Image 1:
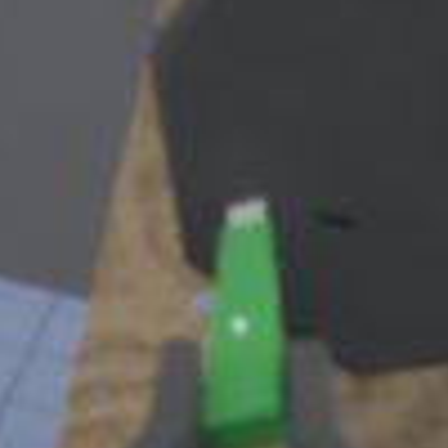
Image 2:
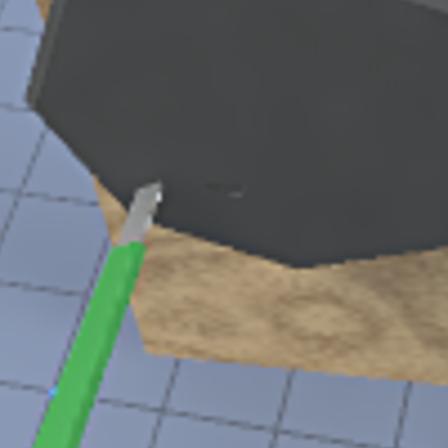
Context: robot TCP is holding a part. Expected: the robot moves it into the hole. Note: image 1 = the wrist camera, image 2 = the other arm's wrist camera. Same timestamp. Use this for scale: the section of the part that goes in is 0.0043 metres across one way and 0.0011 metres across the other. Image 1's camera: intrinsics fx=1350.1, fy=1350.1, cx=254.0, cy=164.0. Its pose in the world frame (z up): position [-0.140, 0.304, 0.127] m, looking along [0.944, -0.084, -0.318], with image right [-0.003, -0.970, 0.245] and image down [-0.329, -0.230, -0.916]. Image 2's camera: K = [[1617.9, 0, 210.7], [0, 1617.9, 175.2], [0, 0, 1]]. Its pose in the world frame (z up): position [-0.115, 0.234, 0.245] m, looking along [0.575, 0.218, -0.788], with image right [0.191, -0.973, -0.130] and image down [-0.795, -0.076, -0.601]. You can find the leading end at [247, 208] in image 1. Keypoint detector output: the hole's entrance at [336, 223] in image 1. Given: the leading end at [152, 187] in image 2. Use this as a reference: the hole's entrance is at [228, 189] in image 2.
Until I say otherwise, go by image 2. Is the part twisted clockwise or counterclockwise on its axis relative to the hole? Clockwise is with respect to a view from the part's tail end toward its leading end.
counterclockwise
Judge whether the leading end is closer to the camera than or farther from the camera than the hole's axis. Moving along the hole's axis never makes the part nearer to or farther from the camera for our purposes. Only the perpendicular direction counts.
farther
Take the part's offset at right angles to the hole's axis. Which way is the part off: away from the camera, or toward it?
away
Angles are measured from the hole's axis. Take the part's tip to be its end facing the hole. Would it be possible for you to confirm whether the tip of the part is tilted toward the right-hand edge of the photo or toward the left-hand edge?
It is tilted toward the right-hand edge.
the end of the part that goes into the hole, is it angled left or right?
right
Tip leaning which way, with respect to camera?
Away from the camera.
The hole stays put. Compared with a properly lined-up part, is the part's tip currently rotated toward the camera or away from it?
The tip is rotated 6° away from the camera.
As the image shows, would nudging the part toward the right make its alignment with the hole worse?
No
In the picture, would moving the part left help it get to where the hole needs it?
No
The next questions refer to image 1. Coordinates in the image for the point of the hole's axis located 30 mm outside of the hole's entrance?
[354, 336]
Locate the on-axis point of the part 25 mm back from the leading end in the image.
[246, 266]
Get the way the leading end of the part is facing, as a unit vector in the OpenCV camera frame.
[0.00, -0.20, 0.98]
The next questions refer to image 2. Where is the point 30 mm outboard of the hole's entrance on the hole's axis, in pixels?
[183, 382]
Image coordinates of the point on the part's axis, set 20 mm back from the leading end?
[110, 299]
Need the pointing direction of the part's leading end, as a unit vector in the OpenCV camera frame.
[0.24, -0.71, 0.66]
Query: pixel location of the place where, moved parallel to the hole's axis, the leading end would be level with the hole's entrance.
[152, 186]
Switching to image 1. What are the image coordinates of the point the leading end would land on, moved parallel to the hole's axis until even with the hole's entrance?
[247, 207]
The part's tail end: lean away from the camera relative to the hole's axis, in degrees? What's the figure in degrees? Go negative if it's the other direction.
-8
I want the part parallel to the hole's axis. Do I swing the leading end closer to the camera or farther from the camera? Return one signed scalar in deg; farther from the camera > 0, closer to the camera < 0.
-8
